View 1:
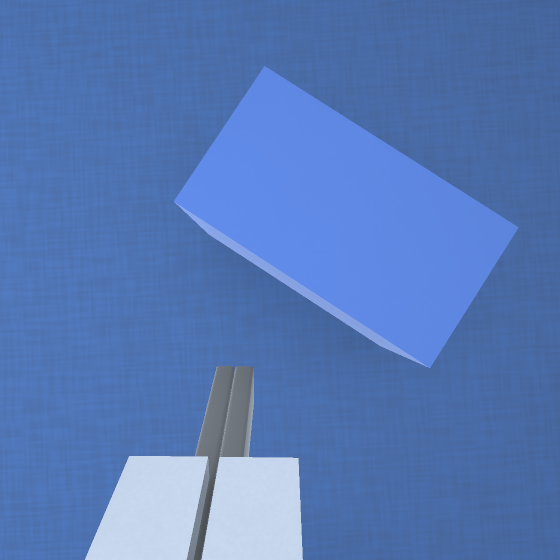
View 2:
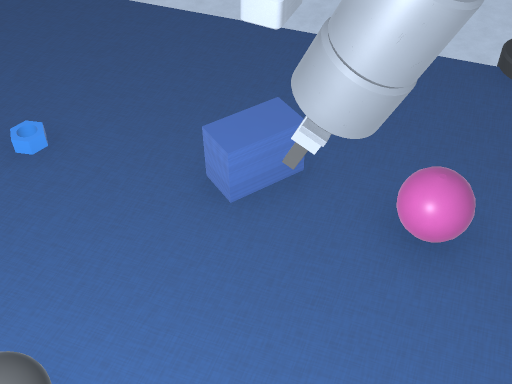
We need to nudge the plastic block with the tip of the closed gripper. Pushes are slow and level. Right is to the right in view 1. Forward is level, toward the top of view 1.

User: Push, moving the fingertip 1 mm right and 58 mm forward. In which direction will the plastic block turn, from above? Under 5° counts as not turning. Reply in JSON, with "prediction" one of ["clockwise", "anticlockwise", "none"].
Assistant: {"prediction": "clockwise"}

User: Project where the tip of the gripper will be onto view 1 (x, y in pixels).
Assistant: [241, 181]

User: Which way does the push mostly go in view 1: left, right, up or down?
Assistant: up

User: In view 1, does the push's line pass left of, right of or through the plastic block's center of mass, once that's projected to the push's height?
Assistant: Left of it

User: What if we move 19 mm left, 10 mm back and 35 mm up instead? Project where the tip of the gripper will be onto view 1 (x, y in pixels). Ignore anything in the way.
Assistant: [124, 468]
